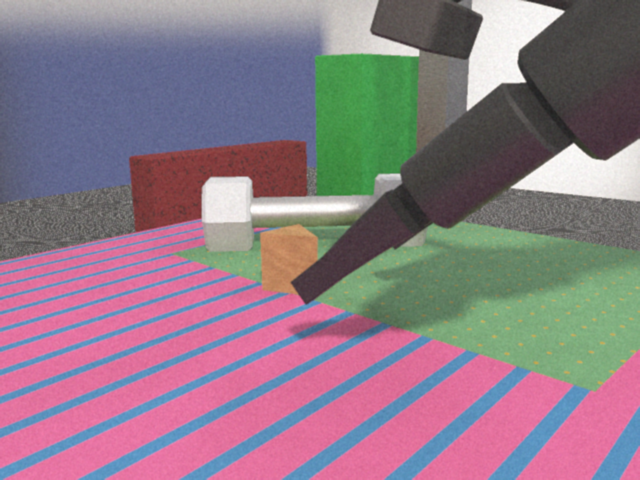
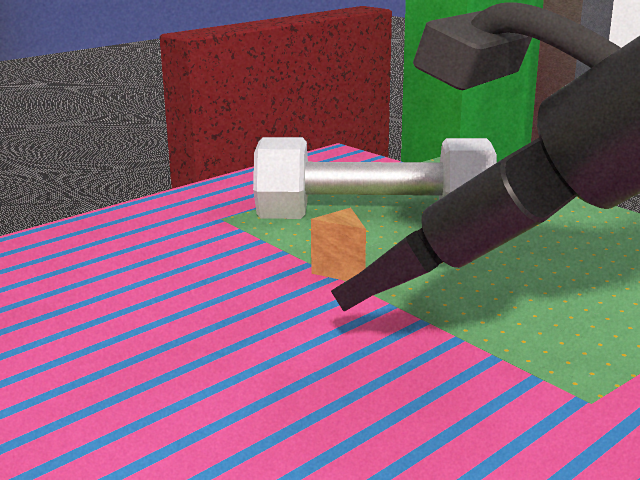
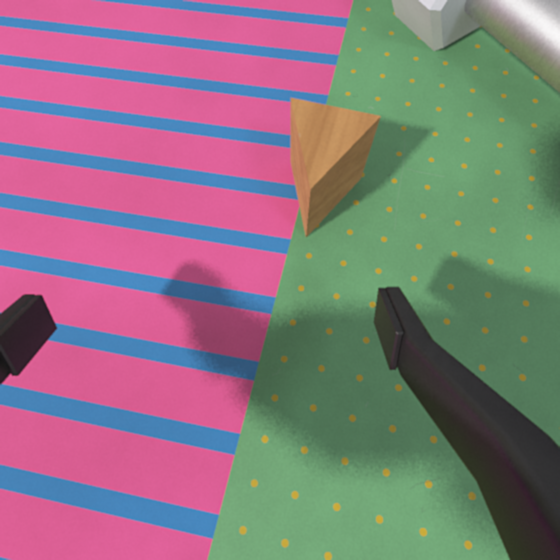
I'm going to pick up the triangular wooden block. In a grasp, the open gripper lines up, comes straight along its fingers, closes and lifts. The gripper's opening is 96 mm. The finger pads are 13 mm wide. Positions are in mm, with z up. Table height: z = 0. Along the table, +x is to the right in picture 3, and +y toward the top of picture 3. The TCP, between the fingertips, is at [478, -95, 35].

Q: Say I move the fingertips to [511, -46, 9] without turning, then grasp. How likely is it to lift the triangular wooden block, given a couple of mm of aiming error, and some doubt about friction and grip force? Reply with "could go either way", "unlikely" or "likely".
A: likely

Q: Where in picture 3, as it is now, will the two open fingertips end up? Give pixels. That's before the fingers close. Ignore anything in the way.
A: [194, 207] and [434, 201]
